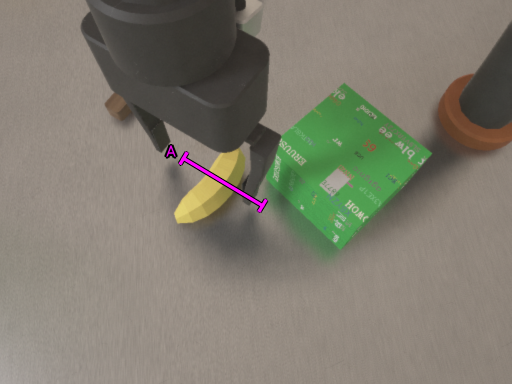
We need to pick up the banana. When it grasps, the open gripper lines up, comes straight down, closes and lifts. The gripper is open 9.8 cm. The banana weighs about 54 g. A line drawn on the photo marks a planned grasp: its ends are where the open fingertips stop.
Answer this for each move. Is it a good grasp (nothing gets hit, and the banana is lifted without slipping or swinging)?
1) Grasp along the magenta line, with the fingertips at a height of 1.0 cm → Yes.
